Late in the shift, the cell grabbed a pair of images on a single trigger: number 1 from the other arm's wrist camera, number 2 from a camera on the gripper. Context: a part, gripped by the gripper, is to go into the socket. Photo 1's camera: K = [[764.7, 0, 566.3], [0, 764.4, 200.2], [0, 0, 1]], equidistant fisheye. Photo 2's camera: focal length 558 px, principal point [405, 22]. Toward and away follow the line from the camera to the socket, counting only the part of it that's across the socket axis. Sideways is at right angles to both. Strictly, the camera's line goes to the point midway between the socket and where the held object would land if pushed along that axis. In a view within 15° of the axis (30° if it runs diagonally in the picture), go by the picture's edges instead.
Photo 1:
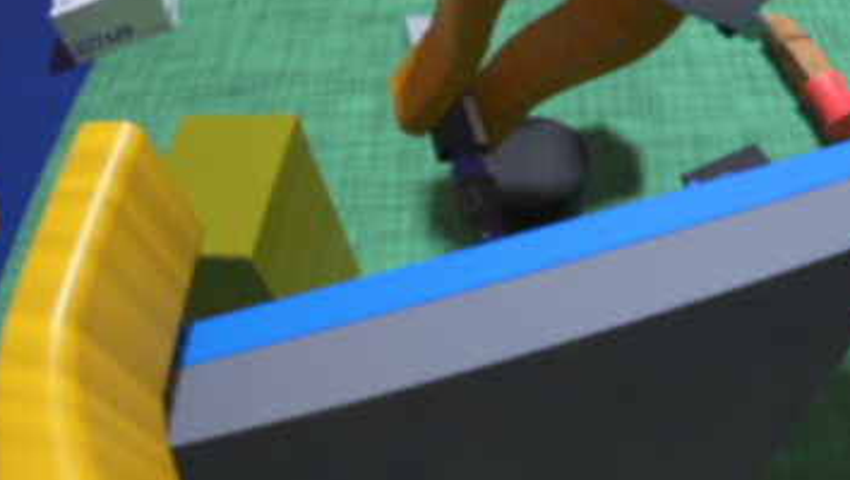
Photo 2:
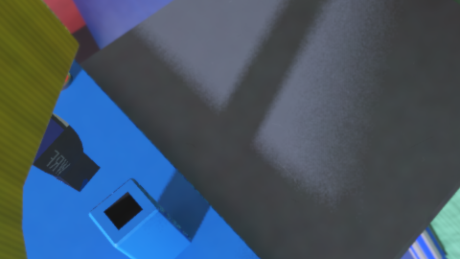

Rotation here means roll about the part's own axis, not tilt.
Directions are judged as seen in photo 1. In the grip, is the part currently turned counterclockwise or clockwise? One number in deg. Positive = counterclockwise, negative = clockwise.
26
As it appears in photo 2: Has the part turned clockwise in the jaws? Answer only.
Yes
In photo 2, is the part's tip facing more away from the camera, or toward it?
Away
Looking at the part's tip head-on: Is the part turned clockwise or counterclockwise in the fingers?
Counterclockwise
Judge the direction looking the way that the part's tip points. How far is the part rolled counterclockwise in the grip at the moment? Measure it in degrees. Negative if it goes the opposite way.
-26
